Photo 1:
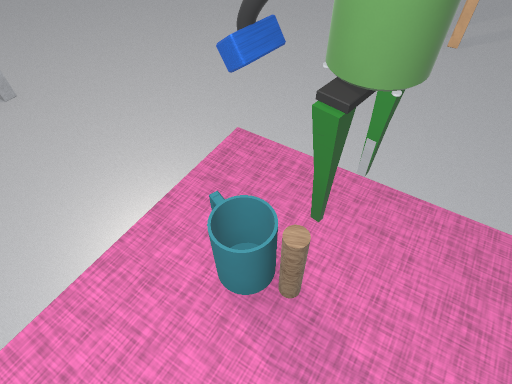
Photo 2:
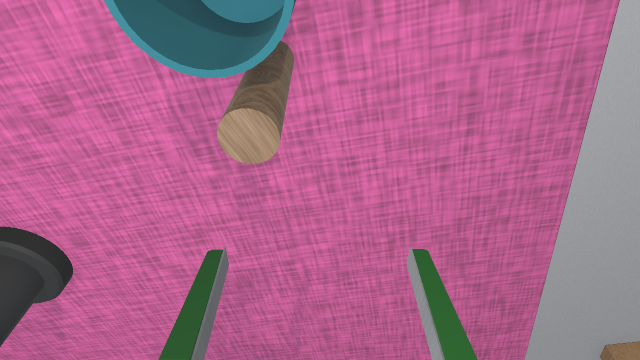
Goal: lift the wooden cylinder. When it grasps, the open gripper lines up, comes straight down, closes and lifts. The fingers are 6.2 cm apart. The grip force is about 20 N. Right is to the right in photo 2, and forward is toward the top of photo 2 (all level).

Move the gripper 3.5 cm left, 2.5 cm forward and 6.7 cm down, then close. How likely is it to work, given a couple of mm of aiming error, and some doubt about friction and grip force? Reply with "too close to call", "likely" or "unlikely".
too close to call

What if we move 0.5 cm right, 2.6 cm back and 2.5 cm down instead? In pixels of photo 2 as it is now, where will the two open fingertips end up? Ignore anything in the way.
(260, 254) and (400, 254)
